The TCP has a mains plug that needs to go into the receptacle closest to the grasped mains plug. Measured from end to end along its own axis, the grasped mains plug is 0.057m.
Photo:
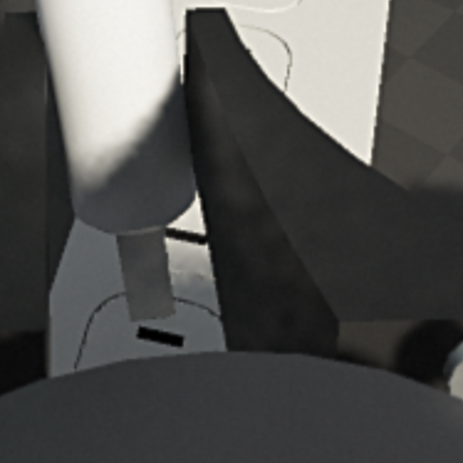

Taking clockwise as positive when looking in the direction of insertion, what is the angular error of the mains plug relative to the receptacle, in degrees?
-17°
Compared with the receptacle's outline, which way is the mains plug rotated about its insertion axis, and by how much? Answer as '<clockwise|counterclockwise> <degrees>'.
counterclockwise 17
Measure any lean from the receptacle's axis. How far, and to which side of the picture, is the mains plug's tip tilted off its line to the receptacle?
11° to the right
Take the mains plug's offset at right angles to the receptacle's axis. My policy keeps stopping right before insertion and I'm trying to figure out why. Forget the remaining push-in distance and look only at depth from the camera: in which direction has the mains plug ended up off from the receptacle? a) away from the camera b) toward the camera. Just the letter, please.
a
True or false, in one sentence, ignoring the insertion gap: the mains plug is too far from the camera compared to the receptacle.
True, it is too far from the camera.
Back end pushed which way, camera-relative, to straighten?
Toward the camera.
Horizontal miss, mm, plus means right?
-1.0 mm
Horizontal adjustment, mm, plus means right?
1.0 mm
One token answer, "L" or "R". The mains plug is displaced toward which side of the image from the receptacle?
L
